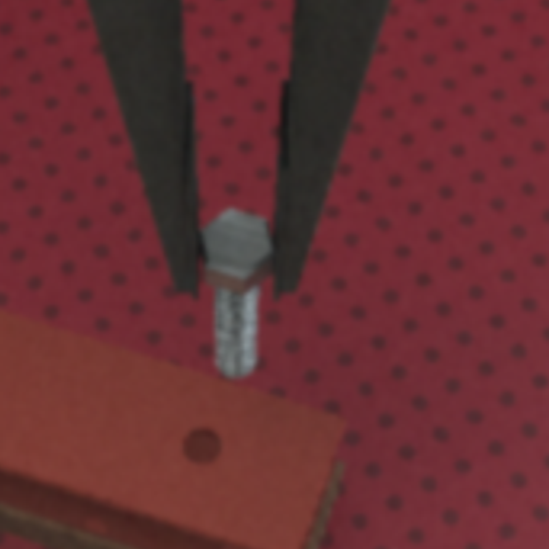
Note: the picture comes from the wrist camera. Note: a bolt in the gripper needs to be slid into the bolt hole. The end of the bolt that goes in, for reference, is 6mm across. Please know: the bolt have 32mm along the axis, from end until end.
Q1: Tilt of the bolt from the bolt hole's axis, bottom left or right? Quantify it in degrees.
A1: 0.0°
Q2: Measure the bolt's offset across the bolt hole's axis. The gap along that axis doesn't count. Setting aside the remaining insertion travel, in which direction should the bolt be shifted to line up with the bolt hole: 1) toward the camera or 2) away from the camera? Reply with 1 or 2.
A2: 1
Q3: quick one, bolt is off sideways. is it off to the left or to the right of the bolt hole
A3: to the right
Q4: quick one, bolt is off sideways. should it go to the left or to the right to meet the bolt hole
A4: to the left
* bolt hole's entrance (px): (202, 446)
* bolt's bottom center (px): (235, 361)
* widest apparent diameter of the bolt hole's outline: 40 px
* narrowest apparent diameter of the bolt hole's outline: 36 px
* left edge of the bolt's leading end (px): (216, 362)
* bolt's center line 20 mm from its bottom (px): (236, 291)
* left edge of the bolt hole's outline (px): (182, 446)
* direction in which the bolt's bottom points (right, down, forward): [0.02, 0.31, 0.95]
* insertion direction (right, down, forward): [0.02, 0.31, 0.95]
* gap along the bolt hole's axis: 28 mm
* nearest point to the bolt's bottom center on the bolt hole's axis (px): (197, 371)
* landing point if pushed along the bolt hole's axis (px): (235, 437)
